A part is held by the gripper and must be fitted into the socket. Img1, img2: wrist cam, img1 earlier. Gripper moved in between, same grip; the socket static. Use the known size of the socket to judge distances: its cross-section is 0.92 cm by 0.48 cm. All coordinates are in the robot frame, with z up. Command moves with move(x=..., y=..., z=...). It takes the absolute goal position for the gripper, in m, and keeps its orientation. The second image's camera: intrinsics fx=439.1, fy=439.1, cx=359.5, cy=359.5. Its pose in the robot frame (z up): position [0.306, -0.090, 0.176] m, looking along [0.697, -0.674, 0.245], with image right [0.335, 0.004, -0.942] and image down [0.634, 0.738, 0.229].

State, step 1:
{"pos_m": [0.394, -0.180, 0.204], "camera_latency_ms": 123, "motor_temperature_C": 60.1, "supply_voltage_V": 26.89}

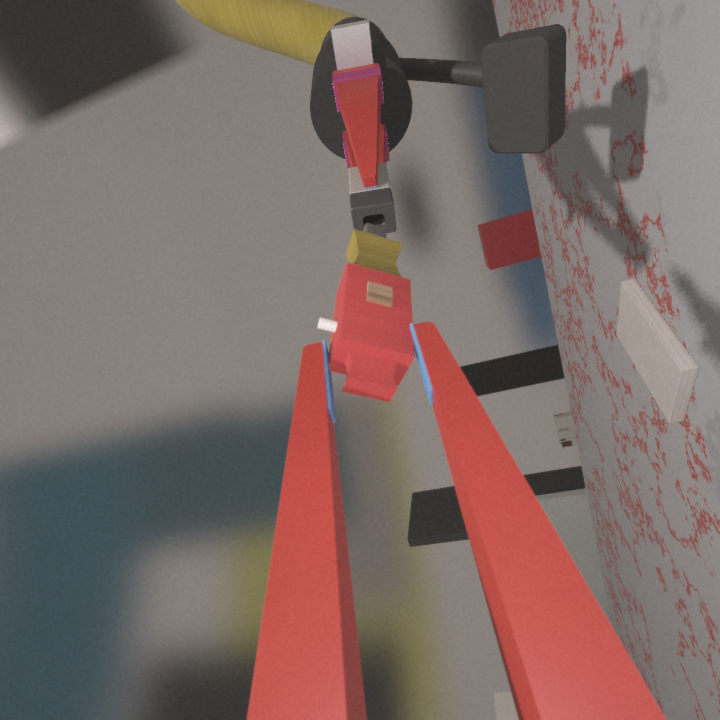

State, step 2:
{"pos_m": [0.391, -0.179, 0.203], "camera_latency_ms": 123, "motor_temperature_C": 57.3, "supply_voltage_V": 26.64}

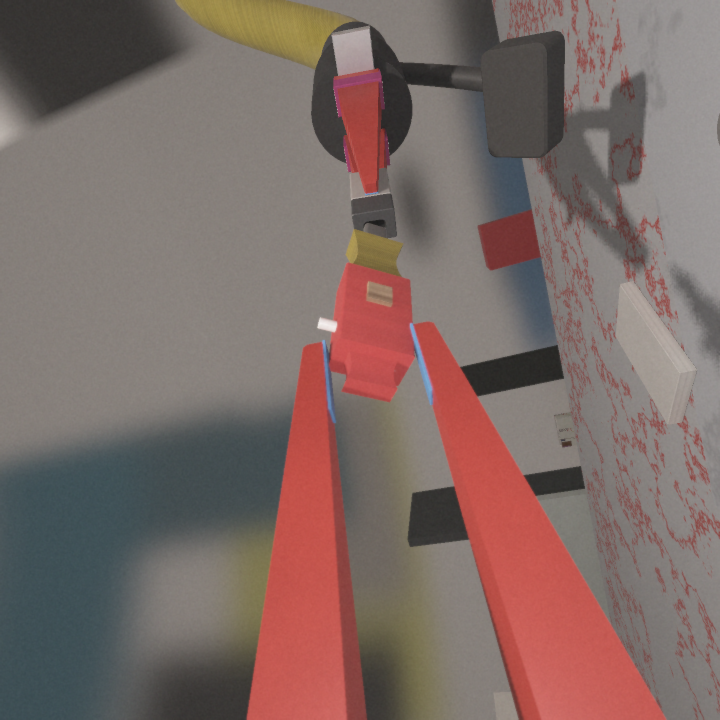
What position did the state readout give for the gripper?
[0.391, -0.179, 0.203]

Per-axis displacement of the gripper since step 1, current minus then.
[-0.003, 0.001, -0.001]
